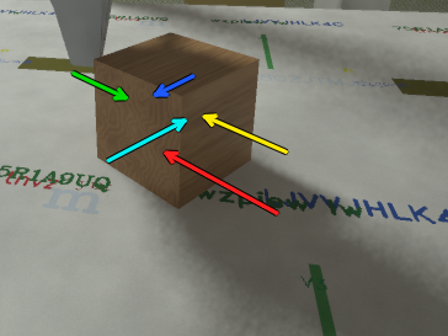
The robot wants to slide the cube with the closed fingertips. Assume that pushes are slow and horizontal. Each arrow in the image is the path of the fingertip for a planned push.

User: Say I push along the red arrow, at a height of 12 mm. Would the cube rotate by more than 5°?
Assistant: Yes
